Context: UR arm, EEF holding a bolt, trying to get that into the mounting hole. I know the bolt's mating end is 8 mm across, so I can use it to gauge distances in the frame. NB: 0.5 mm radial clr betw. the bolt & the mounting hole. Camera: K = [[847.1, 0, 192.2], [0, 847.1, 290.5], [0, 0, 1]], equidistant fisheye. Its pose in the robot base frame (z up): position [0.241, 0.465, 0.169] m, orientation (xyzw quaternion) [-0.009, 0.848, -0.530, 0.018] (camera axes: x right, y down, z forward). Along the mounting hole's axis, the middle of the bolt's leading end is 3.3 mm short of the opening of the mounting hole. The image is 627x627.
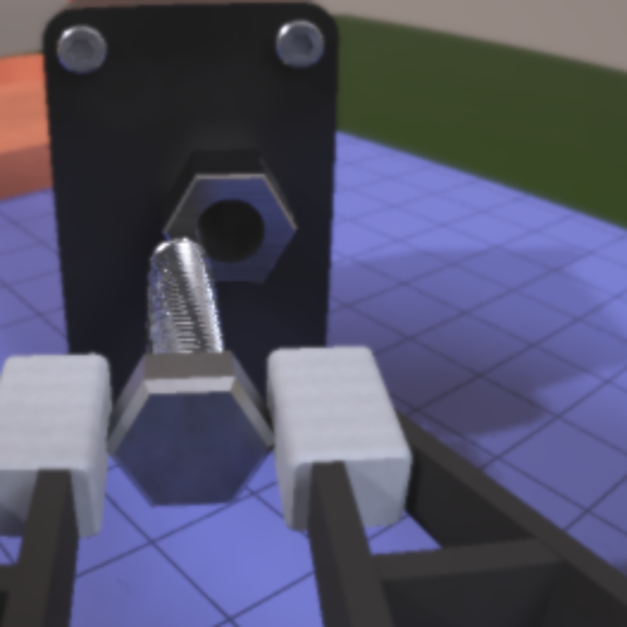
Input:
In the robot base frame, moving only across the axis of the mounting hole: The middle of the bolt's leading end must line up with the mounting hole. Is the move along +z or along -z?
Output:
+z

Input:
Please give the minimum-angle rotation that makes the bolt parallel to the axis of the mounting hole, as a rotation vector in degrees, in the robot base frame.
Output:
[-4, 0, -1]

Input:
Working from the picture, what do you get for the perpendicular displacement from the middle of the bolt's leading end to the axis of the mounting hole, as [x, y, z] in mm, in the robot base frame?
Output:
[-6.6, -0.3, 3.4]

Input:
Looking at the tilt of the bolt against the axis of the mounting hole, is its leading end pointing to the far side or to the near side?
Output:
far side

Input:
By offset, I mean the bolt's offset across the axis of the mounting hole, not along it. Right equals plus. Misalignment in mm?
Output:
-6.8 mm

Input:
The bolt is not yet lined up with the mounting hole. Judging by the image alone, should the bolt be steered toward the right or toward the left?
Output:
Toward the right

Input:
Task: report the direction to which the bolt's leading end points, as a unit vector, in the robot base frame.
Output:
[0.07, -1.00, -0.07]

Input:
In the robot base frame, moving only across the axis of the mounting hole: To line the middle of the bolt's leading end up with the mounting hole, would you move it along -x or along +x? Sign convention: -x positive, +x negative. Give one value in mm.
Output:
6.6

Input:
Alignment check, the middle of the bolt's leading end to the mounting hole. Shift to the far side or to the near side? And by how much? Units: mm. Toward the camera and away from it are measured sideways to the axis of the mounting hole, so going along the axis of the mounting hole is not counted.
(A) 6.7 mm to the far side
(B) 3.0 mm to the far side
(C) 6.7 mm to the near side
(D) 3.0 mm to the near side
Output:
D

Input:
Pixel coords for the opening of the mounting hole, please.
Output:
[230, 231]

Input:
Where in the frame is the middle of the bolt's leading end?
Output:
[180, 267]

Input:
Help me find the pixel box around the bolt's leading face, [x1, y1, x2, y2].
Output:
[150, 239, 210, 295]

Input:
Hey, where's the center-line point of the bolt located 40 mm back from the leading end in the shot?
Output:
[190, 435]

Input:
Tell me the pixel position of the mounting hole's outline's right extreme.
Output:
[265, 228]

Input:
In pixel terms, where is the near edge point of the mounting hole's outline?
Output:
[228, 198]

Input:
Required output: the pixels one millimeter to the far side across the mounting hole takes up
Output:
7.2

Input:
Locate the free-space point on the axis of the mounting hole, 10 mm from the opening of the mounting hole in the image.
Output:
[235, 263]

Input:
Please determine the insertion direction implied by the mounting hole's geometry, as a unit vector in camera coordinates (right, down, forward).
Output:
[-0.02, -0.44, 0.90]

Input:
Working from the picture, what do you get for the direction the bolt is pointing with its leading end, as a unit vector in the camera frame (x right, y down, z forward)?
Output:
[-0.03, -0.38, 0.93]

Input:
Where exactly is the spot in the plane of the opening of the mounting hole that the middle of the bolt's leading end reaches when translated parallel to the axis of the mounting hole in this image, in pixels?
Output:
[180, 257]

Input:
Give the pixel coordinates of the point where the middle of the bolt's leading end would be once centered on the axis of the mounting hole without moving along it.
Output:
[232, 241]
